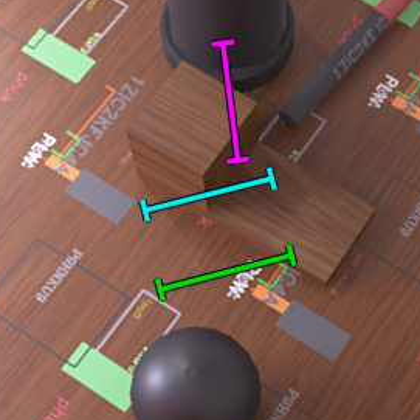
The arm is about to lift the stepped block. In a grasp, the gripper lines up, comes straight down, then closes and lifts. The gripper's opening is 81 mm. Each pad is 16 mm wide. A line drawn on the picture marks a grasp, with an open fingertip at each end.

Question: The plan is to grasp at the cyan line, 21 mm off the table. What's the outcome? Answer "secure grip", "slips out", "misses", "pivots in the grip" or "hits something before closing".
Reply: slips out
